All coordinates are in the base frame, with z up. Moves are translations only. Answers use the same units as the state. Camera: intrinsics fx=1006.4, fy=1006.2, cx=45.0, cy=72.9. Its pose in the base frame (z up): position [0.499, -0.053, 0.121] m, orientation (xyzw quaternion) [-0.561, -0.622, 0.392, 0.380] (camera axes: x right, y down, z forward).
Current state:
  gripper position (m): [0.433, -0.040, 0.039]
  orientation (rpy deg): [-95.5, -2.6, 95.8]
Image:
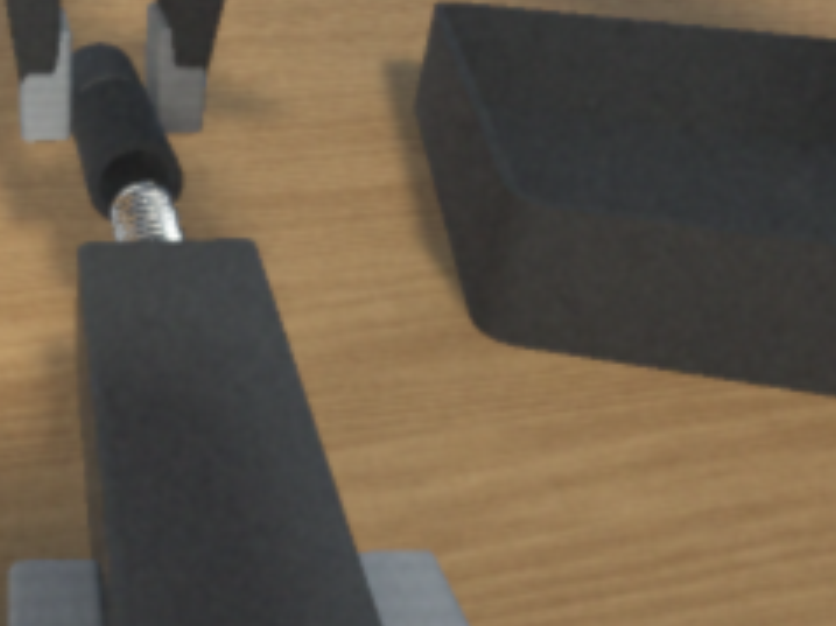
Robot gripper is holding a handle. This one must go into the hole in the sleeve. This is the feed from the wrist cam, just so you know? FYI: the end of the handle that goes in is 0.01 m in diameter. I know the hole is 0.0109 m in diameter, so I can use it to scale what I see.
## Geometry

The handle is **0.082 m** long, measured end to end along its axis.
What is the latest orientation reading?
[-95.5, -2.6, 95.8]

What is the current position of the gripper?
[0.433, -0.040, 0.039]
